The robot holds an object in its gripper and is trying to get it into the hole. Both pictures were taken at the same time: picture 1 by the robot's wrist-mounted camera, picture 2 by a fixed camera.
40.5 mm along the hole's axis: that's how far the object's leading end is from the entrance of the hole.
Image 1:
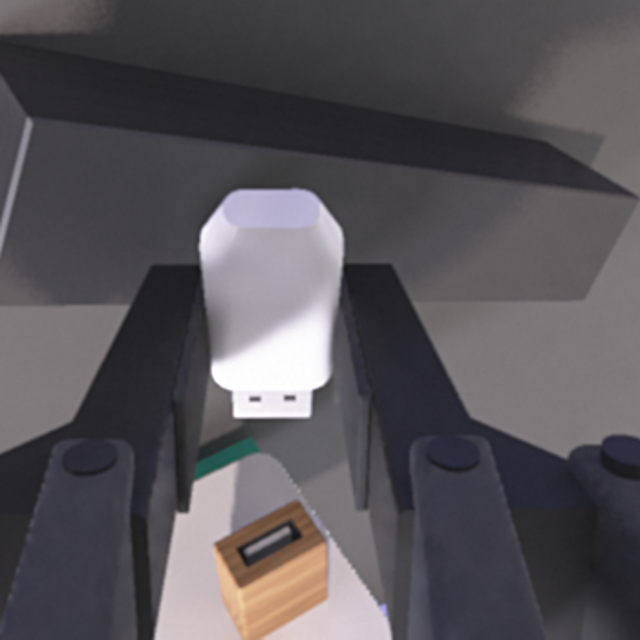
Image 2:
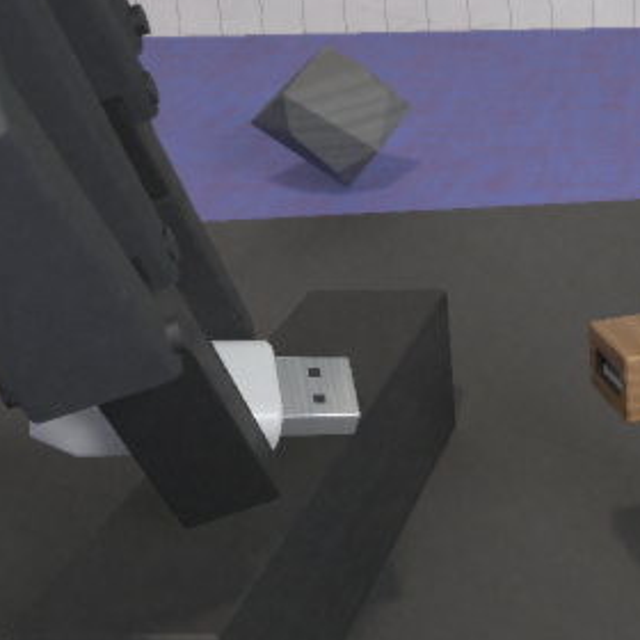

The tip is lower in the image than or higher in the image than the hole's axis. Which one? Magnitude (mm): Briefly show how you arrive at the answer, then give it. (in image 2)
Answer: Tip at (351, 395), hole at (607, 372)
Gap along the axis ≈ 40.5 mm
Pushed straight in, it lands at (603, 353)
Its miss has a component of 19.2 px up in the image
Scale that way ≈ 6.22 px/mm
Offset = 19.2 / 6.22 = 3.1 mm
=> higher, 3.1 mm
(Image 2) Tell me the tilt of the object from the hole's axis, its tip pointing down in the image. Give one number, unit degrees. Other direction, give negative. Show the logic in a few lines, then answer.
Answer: Tip at (351, 395)
10 mm back along its center line: (285, 395)
If it were straight, that would be at (284, 406)
The difference has a component of 10.2 px up in the image
At about 6.68 px/mm, that's 10.2 / 6.68 = 1.5 mm
Its tail end leans asin(1.5 / 10) = 9° that way, so its tip points down in the image
=> 9
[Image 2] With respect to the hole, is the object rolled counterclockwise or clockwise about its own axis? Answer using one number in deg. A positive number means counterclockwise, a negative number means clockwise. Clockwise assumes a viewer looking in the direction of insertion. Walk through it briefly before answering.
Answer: Across its tip, its midline runs from (345, 366) to (357, 425)
Matched to the hole, that would run from (342, 382) to (360, 408)
So it's rolled about 29° clockwise
=> -29
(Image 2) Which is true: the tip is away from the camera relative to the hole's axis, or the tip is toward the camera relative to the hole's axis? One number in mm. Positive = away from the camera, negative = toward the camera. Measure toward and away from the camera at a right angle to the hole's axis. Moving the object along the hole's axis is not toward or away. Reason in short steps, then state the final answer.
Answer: Image 2: tip at (351, 395), hole at (607, 372)
Image 1: tip at (272, 405), hole at (269, 542)
Let g be the gap along the axis, d the offset away from image 2's camera, and s the offset downward in image 2
s ≈ -3.1 mm
In image 2 it looks 38.9 mm out along the axis: 0.96 g + 0.29 d = 38.9
In image 1 it looks 2.4 mm across the axis (right is positive): 0.7 d - 0.71 s = 2.4
Solving: g = 40.4 mm, d = 0.3 mm
=> 0.3
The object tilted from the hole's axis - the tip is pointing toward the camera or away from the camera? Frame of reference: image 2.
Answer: away
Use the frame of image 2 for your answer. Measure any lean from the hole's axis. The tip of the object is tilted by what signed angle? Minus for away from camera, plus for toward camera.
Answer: -6°
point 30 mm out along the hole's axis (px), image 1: (260, 439)
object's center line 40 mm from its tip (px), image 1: (271, 237)
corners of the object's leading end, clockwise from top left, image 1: (235, 393), (309, 392), (310, 417), (234, 418)
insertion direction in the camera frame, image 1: [0.04, 0.82, 0.57]
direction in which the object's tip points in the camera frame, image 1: [-0.02, 0.70, 0.71]
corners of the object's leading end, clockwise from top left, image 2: (348, 356), (360, 415), (354, 435), (342, 375)
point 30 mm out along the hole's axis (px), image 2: (423, 403)
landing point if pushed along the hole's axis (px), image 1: (283, 550)
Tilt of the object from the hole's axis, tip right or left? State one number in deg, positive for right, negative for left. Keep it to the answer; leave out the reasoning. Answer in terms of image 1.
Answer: -2
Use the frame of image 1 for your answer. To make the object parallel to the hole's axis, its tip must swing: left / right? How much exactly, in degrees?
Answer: right, 2°
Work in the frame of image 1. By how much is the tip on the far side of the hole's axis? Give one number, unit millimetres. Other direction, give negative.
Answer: -1.9
